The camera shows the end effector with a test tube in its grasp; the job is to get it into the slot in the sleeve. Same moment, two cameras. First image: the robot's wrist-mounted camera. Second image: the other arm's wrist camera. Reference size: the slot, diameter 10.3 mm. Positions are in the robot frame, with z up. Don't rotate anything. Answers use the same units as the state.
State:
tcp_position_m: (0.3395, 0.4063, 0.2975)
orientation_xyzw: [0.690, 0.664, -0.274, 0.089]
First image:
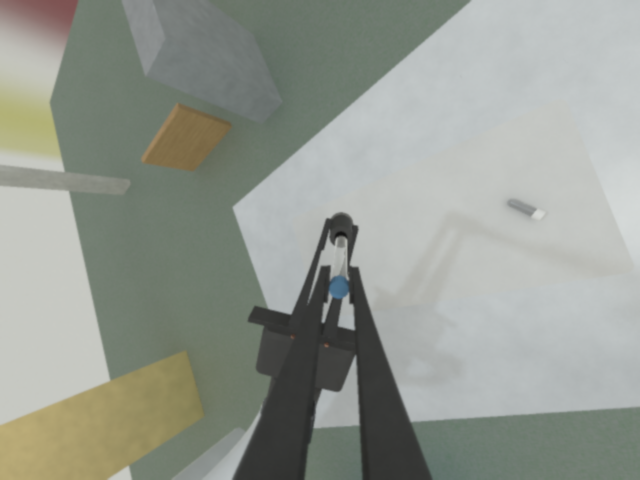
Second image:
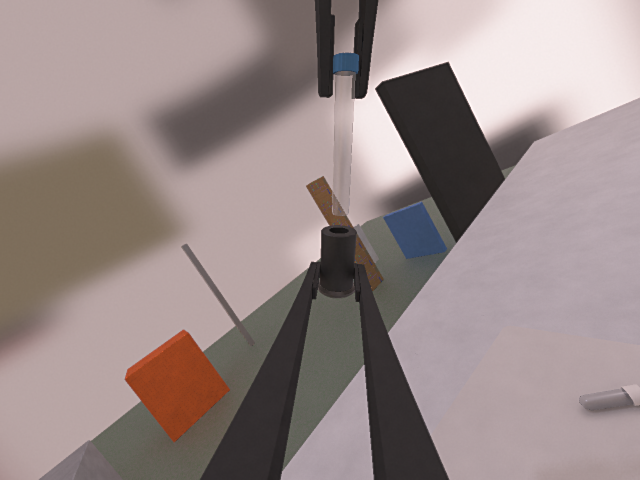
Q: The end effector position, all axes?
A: (0.3395, 0.4063, 0.2975)
